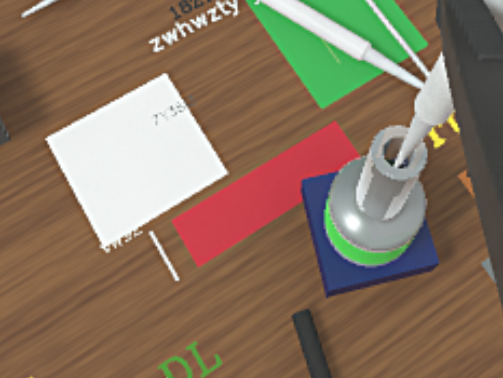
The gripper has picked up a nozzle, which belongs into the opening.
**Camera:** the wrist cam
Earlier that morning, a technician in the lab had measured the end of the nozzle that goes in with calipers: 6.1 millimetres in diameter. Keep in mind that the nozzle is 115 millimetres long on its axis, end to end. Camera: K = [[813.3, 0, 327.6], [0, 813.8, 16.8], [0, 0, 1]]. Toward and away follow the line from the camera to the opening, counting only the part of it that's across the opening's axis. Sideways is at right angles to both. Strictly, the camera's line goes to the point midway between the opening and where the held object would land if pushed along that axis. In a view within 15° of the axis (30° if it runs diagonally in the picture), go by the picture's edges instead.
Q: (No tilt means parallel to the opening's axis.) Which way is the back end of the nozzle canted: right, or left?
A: It's canted right.
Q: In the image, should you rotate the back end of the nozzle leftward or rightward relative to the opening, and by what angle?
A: Leftward, 3°
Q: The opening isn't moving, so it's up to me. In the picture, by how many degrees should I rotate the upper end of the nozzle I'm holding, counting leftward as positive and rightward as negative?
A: 3°
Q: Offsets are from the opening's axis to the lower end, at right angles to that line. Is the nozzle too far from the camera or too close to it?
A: Too close to the camera, by 5.1 mm.
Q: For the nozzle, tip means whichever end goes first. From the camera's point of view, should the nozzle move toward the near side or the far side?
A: Toward the far side.
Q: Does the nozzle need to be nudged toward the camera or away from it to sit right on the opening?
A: Away from it
